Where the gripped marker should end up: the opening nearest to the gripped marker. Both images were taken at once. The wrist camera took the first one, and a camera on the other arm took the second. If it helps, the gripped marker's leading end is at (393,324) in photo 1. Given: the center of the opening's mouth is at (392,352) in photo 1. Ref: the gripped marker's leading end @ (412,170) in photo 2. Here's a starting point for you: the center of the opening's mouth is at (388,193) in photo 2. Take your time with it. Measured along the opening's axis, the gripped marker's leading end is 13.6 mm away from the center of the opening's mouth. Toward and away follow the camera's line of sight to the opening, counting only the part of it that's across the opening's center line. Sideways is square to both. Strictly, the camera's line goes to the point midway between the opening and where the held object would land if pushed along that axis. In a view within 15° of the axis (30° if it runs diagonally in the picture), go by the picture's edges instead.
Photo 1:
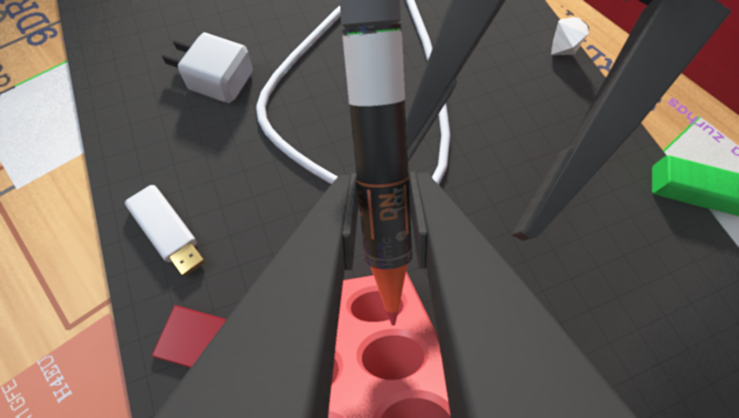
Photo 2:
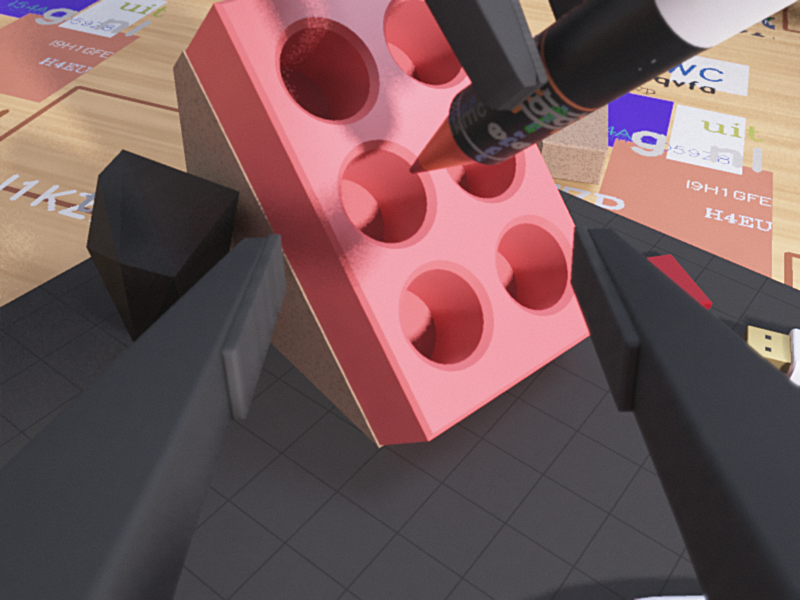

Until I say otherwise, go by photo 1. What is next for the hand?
It's lined up and straight, so slide it straight in.
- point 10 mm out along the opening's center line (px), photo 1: (390,330)
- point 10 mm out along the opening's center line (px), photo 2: (410,180)
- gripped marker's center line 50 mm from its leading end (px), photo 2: (562,75)
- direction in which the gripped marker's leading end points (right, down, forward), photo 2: [-0.49, 0.18, 0.85]
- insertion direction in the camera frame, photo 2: [-0.49, 0.19, 0.85]
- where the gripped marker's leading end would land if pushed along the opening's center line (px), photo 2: (383,189)
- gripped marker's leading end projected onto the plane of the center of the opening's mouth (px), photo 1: (395,354)

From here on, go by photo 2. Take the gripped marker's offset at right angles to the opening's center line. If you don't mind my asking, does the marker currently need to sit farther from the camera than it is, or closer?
farther
